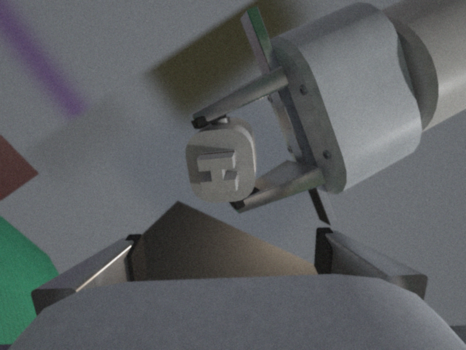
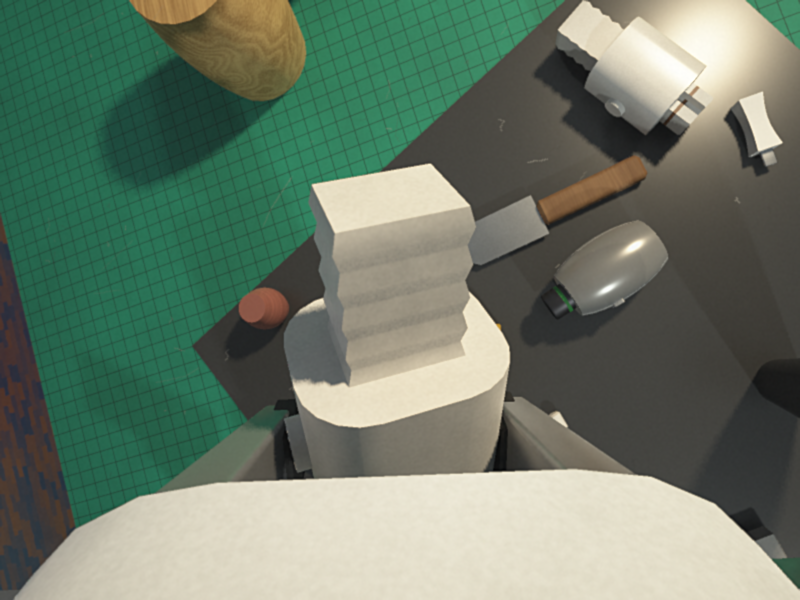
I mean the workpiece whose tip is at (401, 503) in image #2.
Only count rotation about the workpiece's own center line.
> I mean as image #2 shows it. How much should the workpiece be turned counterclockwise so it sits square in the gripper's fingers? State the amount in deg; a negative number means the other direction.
-17
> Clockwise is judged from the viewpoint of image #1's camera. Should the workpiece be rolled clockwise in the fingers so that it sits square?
no
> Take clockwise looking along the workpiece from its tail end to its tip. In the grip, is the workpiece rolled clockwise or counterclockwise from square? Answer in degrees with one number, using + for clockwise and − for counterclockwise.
-17
